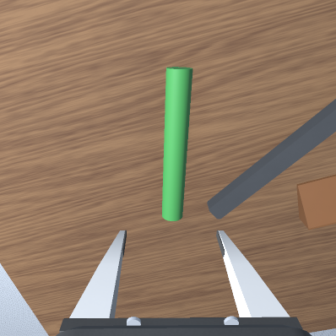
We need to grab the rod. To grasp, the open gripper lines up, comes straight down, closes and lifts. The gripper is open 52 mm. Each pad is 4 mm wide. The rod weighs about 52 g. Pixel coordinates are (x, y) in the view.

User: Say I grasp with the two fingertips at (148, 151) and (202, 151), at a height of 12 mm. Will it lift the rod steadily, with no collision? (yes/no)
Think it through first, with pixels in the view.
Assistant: Way in: clear.
The fingers overlap it by 11 mm from their tips.
Width at the pads: 21 mm
Once gripped, the pads press on it about 5° from head-on.
Weight: about 52 g
Center of mass: (175, 151), 1 mm horizontally from the middle of where it's gripped
The pads can hold that.
Answer: yes
